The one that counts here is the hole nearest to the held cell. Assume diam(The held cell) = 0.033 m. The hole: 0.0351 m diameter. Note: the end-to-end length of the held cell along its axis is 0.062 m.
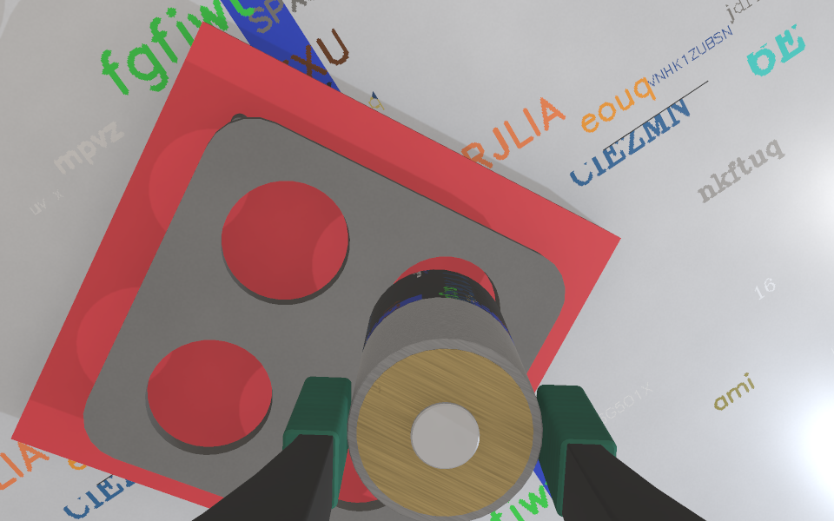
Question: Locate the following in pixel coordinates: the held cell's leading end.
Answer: (436, 336)

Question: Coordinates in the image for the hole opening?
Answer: (442, 314)

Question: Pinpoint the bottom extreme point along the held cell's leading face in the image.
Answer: (435, 402)

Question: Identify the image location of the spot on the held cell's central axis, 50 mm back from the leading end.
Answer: (442, 411)

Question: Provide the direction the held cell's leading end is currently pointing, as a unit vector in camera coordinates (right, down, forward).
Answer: [0.00, -0.18, 0.98]

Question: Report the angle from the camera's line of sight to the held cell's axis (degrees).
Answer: 16°

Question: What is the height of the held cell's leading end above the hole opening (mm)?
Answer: 41.8 mm

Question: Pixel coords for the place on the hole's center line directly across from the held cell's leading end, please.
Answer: (478, 368)

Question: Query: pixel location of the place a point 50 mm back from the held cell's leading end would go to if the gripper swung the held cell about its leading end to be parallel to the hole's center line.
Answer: (492, 429)

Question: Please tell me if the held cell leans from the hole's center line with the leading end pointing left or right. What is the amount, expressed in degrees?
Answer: right, 10°

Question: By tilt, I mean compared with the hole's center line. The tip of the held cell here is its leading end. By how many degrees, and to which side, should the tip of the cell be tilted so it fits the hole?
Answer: 10° to the left

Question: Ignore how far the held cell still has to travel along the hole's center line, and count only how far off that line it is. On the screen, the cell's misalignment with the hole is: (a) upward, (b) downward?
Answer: (a) upward

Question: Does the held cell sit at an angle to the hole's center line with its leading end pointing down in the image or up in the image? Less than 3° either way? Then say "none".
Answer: down

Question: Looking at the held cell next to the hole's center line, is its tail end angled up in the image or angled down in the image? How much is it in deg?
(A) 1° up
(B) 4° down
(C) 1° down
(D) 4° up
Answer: D
